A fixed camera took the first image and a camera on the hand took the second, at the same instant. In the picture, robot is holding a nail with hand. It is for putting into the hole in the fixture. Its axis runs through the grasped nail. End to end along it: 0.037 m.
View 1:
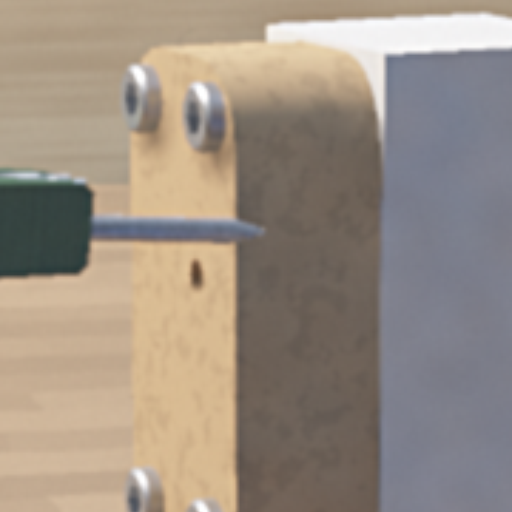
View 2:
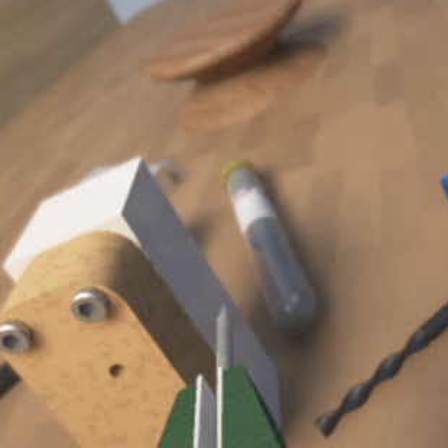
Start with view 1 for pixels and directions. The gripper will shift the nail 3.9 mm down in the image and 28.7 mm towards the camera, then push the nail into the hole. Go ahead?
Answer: Not yet. That move goes the wrong way. Tilt the nail's tail end 4.5° down in the image and 5.4° away from the camera, pivoting on its tip. Shift the nail 3.9 mm down in the image and 28.7 mm away from the camera. Then guide it straight in.
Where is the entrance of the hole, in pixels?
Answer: [196, 277]
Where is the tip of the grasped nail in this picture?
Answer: [264, 231]
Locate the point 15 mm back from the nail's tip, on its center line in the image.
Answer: [120, 228]
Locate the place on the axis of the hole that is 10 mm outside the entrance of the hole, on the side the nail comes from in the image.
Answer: [103, 283]
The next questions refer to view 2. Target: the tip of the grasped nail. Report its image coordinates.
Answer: [225, 305]
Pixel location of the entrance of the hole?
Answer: [118, 371]
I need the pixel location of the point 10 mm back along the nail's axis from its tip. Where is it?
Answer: [225, 346]
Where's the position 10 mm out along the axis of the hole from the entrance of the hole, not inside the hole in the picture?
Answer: [106, 418]
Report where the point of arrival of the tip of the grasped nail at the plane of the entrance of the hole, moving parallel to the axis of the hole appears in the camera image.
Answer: [225, 287]
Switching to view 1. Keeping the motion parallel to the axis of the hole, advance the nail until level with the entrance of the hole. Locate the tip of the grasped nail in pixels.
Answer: [308, 228]
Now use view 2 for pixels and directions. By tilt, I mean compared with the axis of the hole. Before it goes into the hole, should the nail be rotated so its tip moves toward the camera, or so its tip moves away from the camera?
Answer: It should be rotated so its tip moves toward the camera.
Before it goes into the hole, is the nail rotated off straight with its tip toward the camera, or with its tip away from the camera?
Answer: It's rotated with its tip away from the camera.
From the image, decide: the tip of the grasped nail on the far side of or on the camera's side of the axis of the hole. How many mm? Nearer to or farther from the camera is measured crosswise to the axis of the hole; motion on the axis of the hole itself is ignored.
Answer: Camera's side, 23.4 mm
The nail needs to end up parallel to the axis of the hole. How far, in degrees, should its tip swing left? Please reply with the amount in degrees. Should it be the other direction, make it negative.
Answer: -0.5
